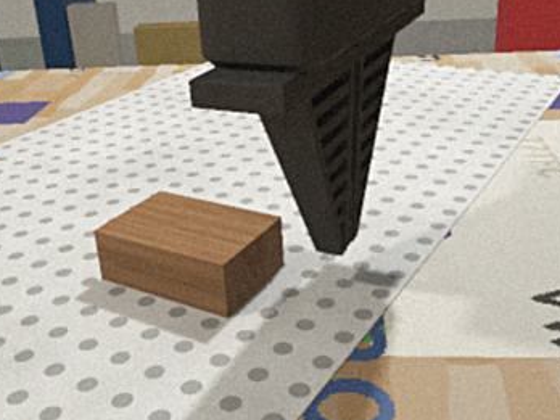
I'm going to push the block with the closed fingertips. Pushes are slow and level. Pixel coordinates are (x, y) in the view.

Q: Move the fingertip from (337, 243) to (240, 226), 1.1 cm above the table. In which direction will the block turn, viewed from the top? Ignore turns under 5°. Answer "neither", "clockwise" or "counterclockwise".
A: counterclockwise
